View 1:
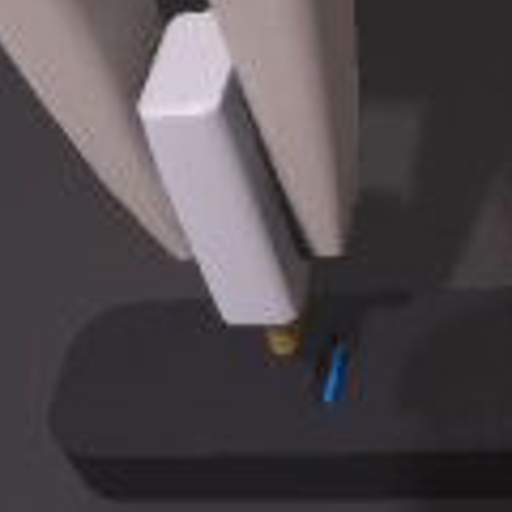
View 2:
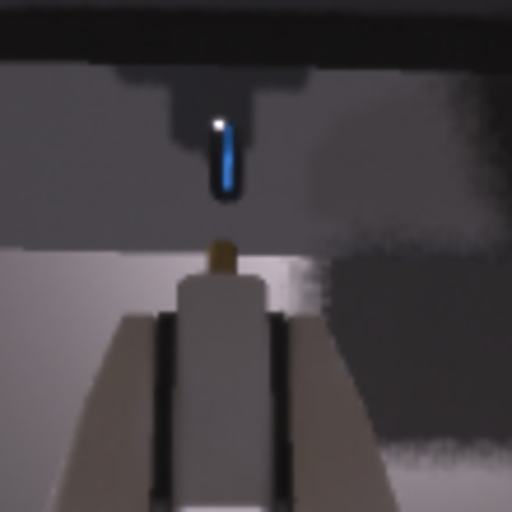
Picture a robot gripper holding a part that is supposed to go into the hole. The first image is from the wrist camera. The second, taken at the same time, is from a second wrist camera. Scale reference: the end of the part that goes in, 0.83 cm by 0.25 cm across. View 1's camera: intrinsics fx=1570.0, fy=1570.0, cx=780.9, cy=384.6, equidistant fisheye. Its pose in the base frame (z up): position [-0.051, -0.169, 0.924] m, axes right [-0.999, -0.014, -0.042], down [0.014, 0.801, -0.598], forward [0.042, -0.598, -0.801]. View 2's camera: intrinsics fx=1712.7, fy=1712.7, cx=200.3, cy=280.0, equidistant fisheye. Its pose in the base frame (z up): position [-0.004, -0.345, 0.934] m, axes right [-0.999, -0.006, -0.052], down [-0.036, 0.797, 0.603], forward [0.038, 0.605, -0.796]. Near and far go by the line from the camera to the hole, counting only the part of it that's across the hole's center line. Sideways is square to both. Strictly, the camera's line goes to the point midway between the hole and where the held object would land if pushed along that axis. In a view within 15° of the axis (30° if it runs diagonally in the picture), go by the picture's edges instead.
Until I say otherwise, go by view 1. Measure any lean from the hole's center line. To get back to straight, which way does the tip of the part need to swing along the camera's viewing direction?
Toward the camera
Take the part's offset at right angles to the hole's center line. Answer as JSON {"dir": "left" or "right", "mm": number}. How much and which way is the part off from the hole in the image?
{"dir": "left", "mm": 1.7}
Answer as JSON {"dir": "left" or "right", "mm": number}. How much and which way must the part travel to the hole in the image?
{"dir": "right", "mm": 1.7}
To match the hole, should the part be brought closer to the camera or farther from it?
Farther
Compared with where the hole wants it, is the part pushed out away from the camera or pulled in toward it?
Pulled in
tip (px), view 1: (291, 320)
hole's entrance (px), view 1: (331, 368)
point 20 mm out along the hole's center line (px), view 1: (274, 234)
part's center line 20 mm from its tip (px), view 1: (234, 173)
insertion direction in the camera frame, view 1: [0.04, 0.60, 0.80]
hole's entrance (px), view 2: (227, 162)
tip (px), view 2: (222, 275)
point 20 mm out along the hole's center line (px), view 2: (217, 299)
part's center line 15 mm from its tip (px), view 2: (222, 395)
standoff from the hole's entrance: 12.1 mm
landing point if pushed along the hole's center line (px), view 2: (227, 195)
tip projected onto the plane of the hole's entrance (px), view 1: (325, 397)
